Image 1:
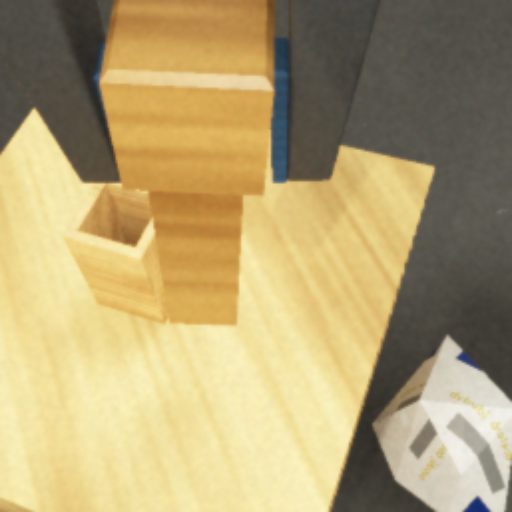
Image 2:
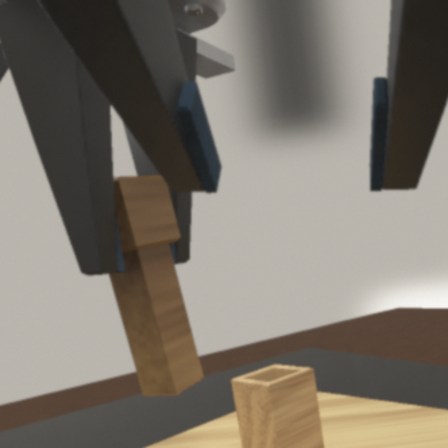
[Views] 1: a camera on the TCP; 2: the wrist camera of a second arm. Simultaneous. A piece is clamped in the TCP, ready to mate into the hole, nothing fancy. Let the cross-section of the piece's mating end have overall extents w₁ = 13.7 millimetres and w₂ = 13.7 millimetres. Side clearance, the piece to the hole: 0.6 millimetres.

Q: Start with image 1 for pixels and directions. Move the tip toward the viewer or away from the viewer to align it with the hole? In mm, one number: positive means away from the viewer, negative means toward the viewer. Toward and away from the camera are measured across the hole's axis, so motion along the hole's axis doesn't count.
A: +29.7
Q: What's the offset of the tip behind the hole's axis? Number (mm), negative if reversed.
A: -29.7
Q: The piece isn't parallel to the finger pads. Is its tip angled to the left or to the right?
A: left
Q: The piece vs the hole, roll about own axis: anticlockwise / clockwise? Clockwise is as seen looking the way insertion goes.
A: anticlockwise
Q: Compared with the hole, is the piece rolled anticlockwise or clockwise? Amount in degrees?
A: anticlockwise, 19.2°
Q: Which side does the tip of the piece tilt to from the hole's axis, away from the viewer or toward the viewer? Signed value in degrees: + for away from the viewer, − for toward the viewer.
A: +3.5
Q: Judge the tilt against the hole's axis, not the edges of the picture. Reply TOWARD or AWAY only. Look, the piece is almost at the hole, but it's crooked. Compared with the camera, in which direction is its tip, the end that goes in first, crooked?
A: AWAY
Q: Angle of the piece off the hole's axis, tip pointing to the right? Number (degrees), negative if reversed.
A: -4.5
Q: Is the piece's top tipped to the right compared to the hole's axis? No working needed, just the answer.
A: yes
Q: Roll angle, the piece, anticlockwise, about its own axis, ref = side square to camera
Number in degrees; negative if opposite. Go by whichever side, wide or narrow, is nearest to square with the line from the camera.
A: -5.4
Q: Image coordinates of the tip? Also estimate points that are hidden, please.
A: [205, 296]
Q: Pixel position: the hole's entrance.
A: [119, 212]
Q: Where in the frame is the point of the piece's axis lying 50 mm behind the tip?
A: [196, 120]
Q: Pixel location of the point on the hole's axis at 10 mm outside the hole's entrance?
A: [109, 183]
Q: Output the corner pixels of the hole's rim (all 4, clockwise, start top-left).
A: [105, 181], [162, 196], [135, 246], [76, 229]
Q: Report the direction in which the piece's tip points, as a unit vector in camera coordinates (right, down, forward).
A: [-0.03, 0.44, 0.90]
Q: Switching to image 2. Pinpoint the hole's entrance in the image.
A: [272, 373]
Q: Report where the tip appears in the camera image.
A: [174, 387]
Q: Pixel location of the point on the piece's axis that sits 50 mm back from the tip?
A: [132, 234]
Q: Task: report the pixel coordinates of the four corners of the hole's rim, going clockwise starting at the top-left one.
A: [241, 377], [274, 366], [303, 369], [269, 381]
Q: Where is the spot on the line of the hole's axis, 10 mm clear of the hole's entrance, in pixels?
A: [268, 345]
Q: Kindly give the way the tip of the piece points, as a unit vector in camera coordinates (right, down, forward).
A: [0.20, 0.96, 0.19]
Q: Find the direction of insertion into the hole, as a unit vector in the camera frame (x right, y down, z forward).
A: [0.13, 0.98, 0.11]
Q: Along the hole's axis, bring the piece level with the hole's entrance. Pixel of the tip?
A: [175, 393]
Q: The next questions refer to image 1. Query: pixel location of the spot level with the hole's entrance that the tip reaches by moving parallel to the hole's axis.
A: [206, 301]
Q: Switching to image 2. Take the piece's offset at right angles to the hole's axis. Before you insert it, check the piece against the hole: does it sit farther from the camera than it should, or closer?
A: Closer
